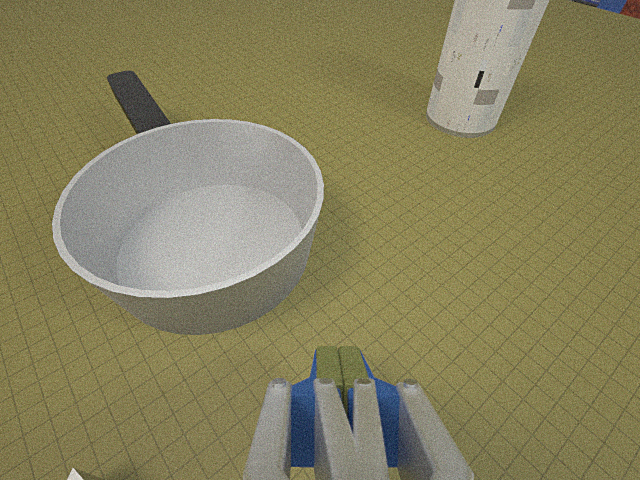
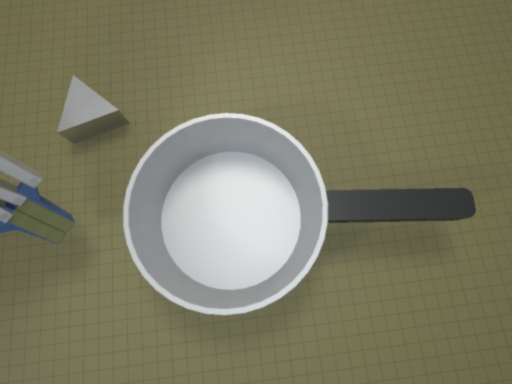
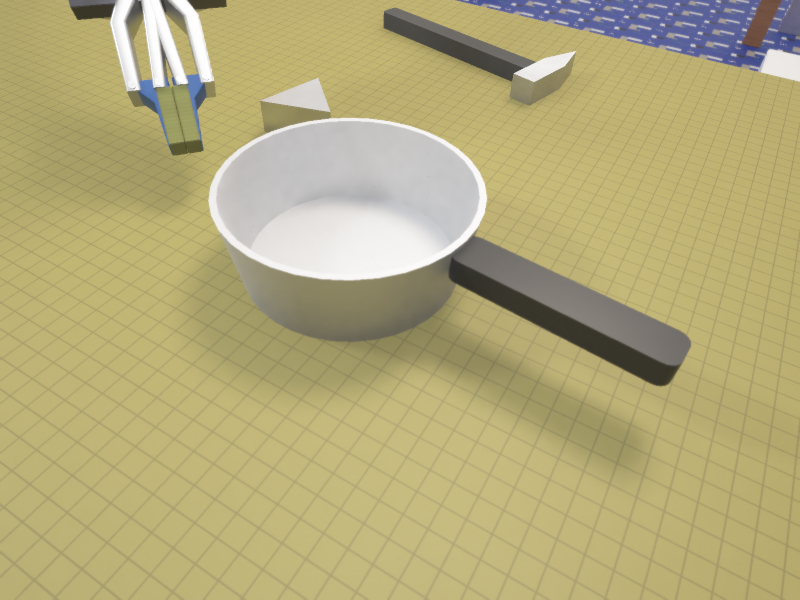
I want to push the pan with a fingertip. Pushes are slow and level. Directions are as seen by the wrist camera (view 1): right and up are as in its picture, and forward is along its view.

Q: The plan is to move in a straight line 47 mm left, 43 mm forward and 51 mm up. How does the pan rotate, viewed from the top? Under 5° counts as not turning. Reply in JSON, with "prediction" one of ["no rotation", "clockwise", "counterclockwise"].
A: {"prediction": "no rotation"}

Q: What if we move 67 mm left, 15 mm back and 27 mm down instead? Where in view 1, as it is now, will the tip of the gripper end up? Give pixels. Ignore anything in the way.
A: (166, 459)
